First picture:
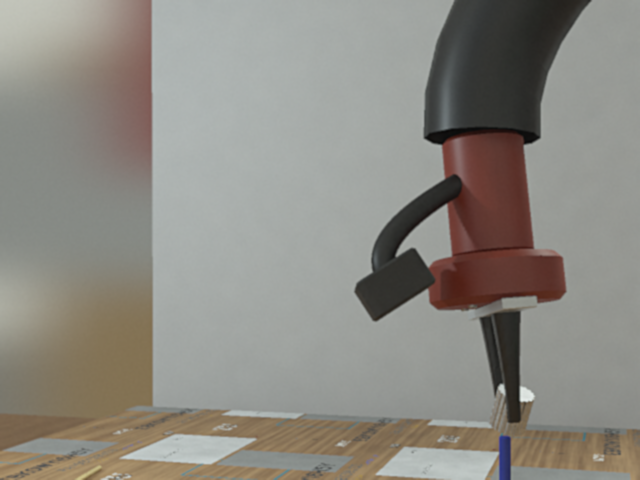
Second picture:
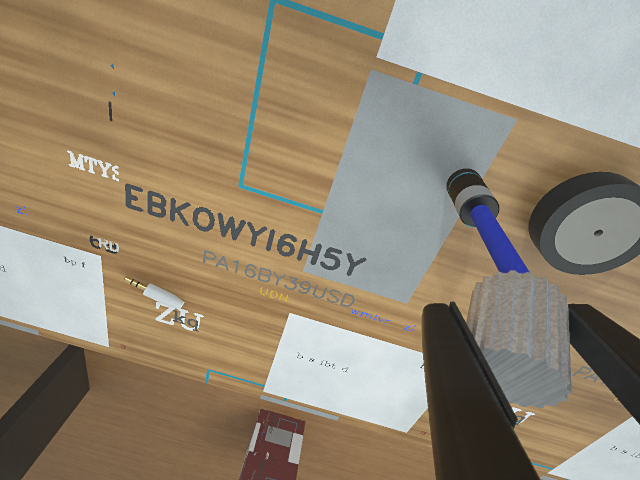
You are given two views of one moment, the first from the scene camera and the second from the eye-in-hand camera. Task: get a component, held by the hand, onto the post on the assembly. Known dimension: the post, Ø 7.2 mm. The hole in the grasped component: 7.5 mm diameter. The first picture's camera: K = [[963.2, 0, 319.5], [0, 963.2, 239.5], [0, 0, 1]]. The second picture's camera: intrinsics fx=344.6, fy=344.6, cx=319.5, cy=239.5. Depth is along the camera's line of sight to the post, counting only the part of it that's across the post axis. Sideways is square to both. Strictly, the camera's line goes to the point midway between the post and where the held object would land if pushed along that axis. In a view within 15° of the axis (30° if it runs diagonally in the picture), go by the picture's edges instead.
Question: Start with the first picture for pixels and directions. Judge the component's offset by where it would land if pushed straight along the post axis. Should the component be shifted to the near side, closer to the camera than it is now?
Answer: No
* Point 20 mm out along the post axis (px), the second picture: (552, 339)
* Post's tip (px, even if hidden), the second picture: (520, 284)
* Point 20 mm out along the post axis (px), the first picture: (504, 403)
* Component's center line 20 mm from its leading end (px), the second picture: (511, 365)
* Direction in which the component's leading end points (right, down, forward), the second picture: [0.43, -0.63, 0.64]
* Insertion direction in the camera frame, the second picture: [0.12, -0.53, 0.84]
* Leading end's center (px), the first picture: (506, 426)
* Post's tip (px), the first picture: (504, 436)
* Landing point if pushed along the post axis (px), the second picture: (508, 285)
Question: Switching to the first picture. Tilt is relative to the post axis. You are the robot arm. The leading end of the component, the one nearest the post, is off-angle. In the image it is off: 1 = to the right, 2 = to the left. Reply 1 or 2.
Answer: 2
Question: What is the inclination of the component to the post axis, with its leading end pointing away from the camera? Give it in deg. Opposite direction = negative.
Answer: 17
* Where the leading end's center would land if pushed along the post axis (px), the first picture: (506, 437)
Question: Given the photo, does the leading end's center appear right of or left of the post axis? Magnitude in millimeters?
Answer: Right, 1.2 mm
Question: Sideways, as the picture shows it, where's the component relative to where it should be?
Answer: Too far right
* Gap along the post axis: 6.4 mm
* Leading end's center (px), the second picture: (517, 300)
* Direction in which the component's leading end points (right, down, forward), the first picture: [-0.18, 0.93, 0.31]
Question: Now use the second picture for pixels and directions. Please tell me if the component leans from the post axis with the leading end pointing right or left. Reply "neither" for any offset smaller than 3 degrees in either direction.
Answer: Right
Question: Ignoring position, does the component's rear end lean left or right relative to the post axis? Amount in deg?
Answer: Left, 22 degrees
